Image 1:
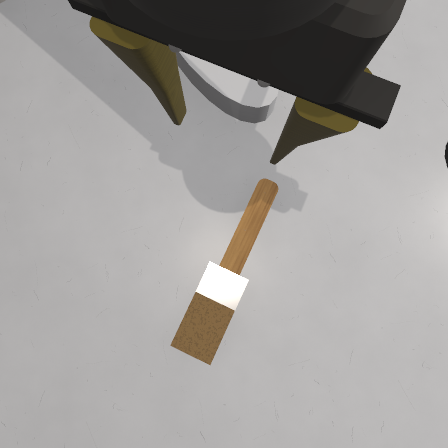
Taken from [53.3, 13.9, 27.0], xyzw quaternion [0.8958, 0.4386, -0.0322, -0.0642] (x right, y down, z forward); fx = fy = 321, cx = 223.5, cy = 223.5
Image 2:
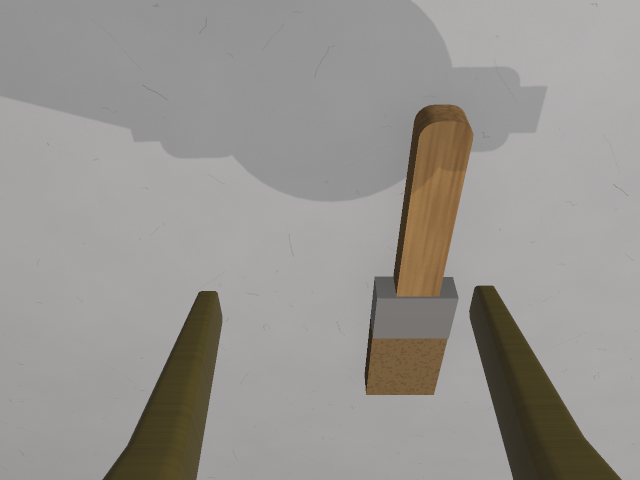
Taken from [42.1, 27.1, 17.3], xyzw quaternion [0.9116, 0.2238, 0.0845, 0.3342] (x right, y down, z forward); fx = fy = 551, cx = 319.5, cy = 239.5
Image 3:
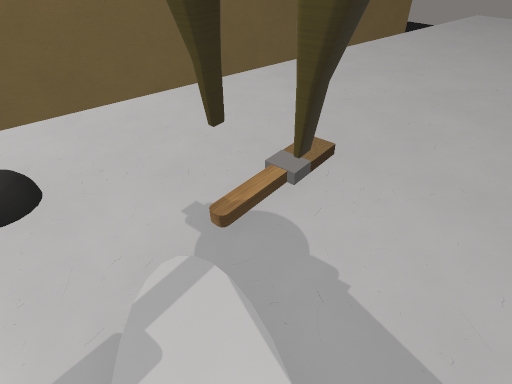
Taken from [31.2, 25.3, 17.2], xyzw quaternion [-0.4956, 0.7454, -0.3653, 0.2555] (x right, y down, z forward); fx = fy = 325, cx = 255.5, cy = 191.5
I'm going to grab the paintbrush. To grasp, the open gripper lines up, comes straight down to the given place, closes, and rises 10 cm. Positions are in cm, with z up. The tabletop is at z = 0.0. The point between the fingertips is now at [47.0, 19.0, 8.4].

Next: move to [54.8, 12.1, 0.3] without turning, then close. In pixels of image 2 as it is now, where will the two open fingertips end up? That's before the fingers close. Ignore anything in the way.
[348, 320] and [476, 317]

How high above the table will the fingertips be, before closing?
0.3 cm

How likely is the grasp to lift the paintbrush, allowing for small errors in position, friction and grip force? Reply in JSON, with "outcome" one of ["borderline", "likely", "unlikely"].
{"outcome": "likely"}
